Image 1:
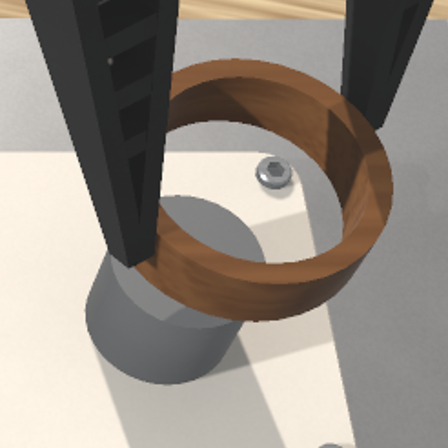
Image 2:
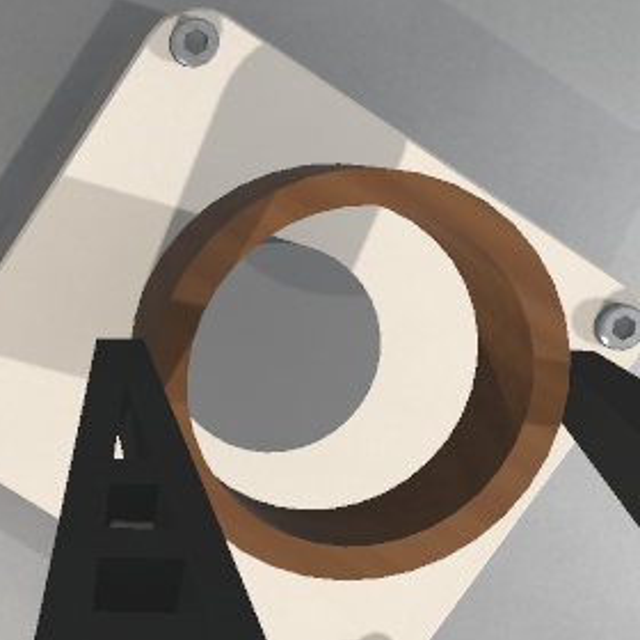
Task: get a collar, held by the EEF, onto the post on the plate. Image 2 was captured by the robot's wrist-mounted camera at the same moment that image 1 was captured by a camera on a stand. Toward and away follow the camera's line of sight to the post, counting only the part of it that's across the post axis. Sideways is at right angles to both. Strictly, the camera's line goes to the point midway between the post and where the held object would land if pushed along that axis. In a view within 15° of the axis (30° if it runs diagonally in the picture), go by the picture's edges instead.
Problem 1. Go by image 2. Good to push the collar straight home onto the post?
Yes. It's lined up and straight, so slide it straight on.
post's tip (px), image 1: [188, 260]
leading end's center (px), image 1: [234, 209]
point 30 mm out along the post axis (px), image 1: [241, 155]
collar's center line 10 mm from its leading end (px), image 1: [253, 172]
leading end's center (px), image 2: [319, 356]
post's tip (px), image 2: [274, 349]
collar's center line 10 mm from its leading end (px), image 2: [355, 376]
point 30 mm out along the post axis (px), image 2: [370, 407]
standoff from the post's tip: 0.0181 m
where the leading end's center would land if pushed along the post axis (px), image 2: [267, 327]
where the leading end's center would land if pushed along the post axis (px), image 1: [202, 269]
